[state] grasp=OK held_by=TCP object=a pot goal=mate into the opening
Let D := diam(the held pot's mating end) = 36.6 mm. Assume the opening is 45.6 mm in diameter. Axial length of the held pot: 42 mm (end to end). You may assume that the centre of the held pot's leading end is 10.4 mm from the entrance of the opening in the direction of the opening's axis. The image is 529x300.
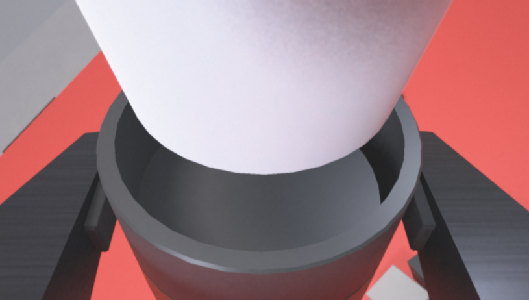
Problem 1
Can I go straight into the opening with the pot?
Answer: Yes. It's lined up and straight, so push it straight in.
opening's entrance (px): (259, 123)
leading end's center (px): (262, 72)
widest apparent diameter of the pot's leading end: 264 px
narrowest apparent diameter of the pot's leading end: 167 px
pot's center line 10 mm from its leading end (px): (262, 6)
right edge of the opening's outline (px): (401, 124)
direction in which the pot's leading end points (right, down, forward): [0.00, 0.66, 0.76]
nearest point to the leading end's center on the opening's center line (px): (259, 70)
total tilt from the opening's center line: 0.2°
